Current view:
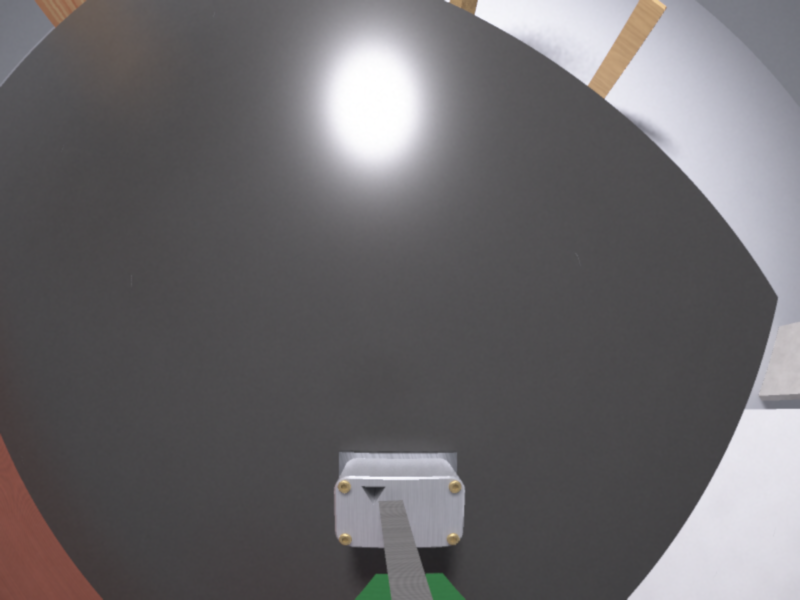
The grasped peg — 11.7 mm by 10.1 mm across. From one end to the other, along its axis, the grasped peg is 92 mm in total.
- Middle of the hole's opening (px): [373, 492]
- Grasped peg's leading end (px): [390, 506]
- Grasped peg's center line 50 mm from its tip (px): [401, 561]
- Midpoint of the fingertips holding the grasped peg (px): [409, 579]
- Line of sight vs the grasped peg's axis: 25.4°
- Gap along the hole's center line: 8.7 mm
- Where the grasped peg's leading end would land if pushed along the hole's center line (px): [390, 500]
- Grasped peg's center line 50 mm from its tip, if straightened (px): [390, 553]
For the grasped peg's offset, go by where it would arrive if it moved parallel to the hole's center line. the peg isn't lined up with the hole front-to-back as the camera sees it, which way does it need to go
forward, toward the camera
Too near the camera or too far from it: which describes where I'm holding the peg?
Too far from it.
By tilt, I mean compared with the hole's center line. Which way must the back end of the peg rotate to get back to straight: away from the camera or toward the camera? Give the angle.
Toward the camera, 3.9°
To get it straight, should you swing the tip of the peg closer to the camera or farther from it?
farther
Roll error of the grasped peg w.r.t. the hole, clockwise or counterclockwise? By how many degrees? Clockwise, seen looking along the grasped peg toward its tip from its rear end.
Counterclockwise, 1.2°
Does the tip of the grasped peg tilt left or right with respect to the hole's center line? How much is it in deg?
Left, 4.7°
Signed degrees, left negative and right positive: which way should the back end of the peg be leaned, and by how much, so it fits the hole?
-4.7°
